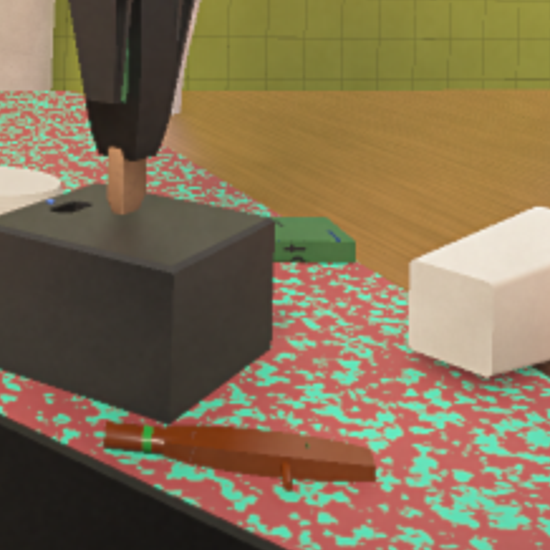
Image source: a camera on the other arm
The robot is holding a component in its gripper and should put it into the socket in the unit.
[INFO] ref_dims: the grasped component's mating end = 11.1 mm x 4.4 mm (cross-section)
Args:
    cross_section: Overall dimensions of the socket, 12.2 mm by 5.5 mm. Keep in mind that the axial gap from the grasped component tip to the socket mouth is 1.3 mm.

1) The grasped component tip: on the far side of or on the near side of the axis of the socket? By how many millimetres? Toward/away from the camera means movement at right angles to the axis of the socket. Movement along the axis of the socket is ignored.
Can't tell exactly from this view: probably between 12.0 mm to the near side and 2.0 mm to the near side. I'd look again from closer, or from another side.
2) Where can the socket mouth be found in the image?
(71, 206)
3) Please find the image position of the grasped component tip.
(125, 210)
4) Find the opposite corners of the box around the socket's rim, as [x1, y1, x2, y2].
[50, 200, 91, 213]
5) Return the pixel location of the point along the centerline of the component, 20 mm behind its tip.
(128, 122)
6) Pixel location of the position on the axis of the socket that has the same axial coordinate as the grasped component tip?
(71, 201)
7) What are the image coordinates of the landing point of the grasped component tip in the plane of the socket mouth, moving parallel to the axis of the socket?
(125, 216)
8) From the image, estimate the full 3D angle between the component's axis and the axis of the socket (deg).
0
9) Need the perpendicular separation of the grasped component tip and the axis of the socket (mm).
14.0
